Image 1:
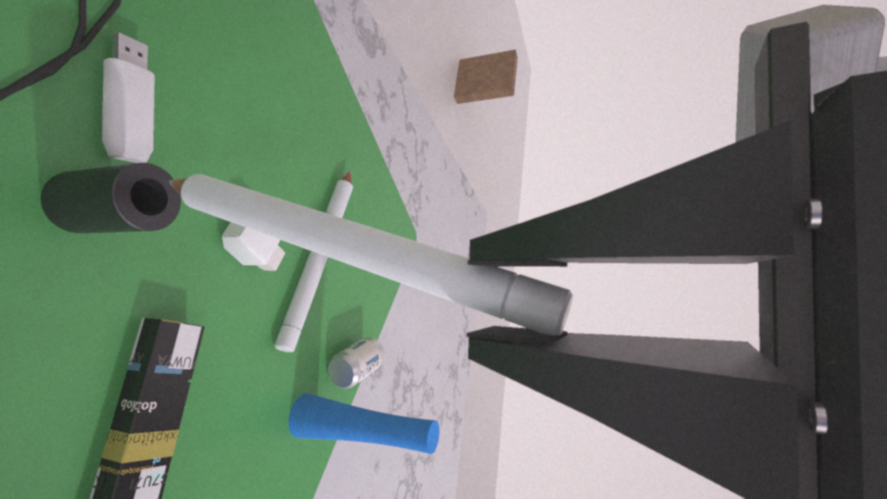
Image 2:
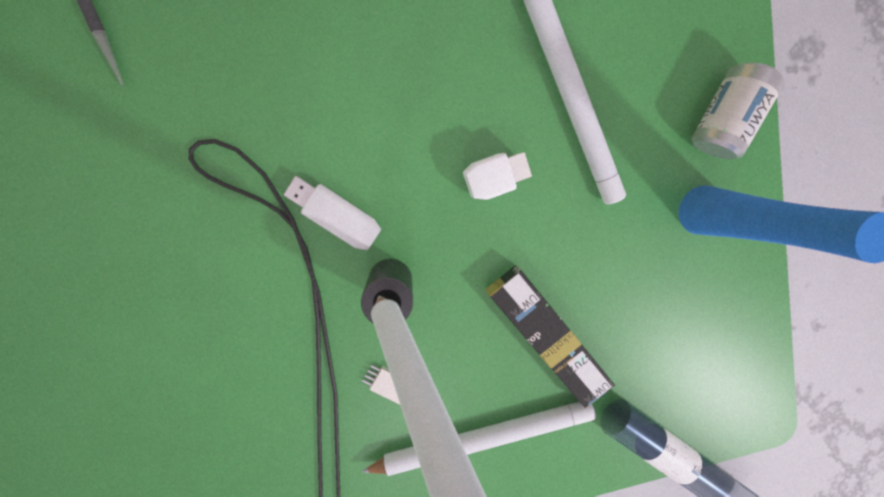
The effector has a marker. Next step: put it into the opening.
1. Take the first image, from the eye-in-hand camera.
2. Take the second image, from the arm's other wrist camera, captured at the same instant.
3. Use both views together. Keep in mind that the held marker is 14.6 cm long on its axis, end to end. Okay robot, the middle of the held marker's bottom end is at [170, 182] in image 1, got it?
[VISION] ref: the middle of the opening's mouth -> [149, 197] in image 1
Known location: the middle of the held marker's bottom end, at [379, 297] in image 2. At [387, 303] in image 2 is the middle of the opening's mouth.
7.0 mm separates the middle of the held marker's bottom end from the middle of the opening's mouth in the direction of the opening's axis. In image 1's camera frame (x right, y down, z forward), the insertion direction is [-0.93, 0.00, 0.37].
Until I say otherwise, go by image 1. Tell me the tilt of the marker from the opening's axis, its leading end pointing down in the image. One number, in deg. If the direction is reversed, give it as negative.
-16

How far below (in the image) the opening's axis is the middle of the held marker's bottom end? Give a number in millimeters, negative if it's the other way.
-5

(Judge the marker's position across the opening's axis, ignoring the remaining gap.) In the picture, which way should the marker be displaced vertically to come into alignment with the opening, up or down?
Down

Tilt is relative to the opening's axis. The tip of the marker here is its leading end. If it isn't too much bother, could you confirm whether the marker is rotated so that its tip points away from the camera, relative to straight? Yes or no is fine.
Yes

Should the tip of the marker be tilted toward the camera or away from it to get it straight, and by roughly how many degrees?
Toward the camera, 4°

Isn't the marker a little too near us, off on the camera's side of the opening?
No

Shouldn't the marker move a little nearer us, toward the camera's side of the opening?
Yes
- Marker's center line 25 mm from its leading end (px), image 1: [217, 198]
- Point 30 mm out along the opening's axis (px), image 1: [209, 192]
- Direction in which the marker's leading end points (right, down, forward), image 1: [-0.89, -0.28, 0.37]
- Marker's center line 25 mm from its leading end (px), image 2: [390, 324]
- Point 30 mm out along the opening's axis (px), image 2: [383, 326]
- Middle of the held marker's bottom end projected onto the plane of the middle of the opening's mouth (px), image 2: [380, 292]
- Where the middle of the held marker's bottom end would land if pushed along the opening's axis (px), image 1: [157, 183]

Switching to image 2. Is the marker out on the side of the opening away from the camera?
No

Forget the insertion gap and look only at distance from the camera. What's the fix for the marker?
Move it away from the camera.
